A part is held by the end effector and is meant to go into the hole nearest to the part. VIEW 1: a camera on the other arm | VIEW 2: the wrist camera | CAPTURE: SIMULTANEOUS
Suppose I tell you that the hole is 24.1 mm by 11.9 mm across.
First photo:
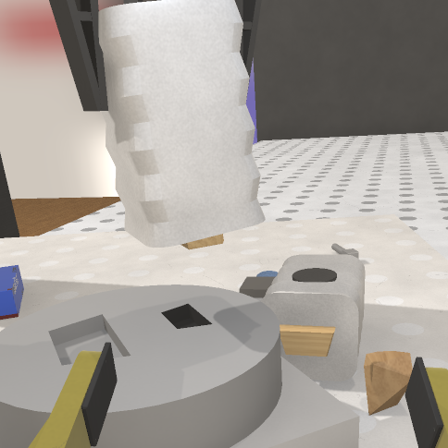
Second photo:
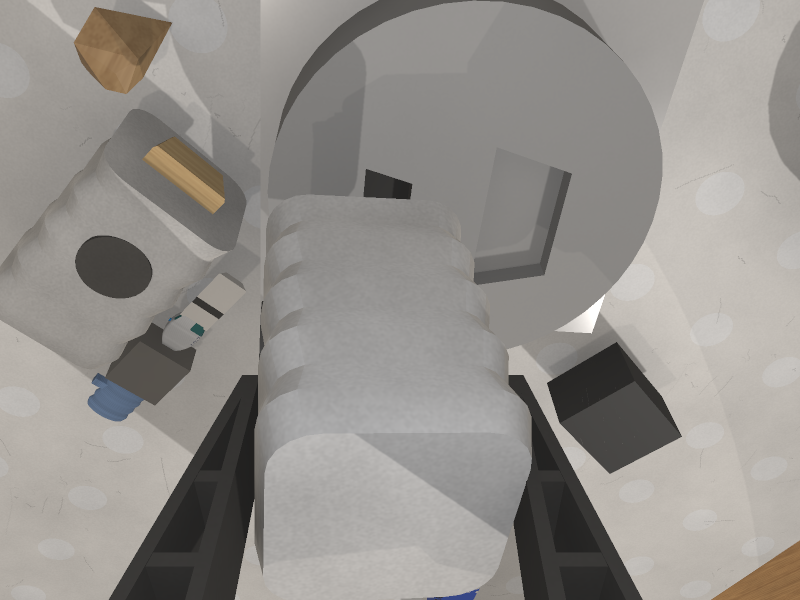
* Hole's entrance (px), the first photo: (184, 316)
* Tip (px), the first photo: (195, 240)
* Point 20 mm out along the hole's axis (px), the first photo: (178, 263)
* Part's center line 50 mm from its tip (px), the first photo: (167, 81)
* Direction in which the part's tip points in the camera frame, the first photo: [0.13, 0.89, 0.43]
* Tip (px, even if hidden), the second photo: (358, 268)
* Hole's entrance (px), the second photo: (385, 213)
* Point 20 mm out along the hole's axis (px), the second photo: (387, 255)
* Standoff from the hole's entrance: 0.0267 m
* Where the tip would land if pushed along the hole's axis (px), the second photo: (358, 210)
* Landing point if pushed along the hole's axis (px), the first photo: (202, 312)
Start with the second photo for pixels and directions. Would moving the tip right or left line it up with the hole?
Right
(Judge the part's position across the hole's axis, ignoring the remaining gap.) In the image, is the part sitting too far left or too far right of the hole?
Left
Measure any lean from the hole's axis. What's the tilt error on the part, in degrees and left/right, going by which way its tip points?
4° left
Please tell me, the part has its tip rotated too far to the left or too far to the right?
Too far to the left.
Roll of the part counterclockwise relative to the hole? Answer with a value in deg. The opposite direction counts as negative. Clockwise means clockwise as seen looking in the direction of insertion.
0
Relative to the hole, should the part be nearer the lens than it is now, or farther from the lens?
Farther
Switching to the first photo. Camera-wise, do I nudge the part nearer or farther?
nearer
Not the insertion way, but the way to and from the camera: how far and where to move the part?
2.0 mm closer to the camera
